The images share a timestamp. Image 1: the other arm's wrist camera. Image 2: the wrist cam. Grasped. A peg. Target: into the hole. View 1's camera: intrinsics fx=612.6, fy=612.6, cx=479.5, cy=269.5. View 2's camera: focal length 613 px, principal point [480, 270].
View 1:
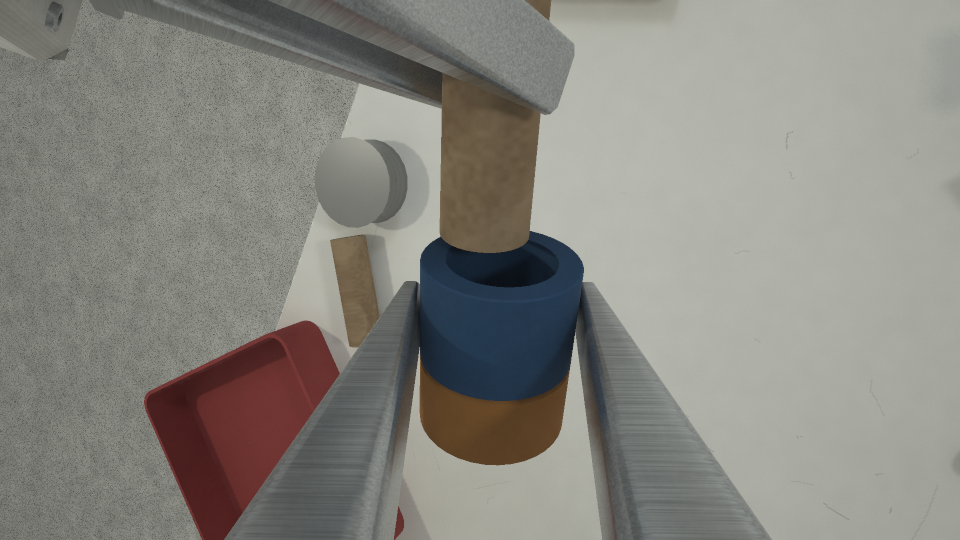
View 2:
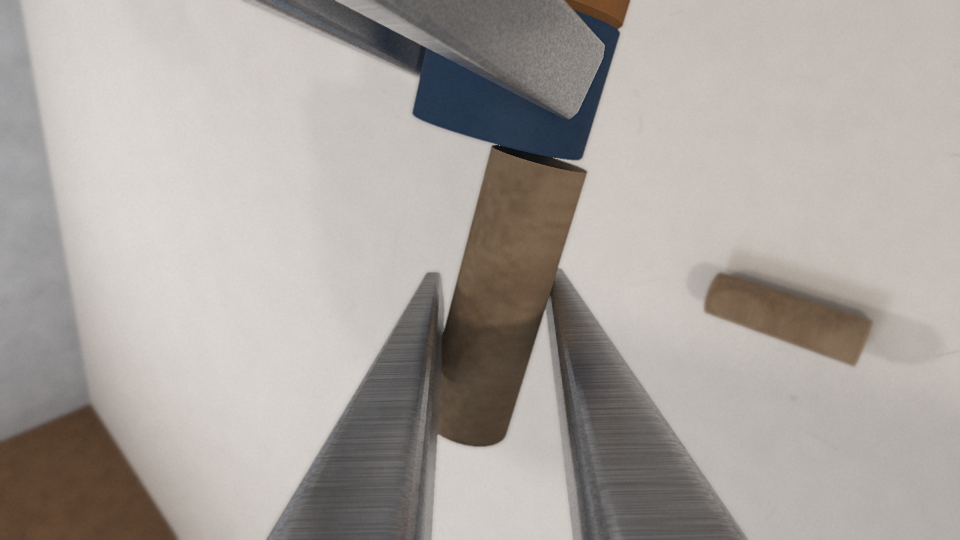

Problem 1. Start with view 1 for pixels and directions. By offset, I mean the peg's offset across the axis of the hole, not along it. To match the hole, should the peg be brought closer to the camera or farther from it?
Closer

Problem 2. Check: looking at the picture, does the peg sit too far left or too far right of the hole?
Too far left
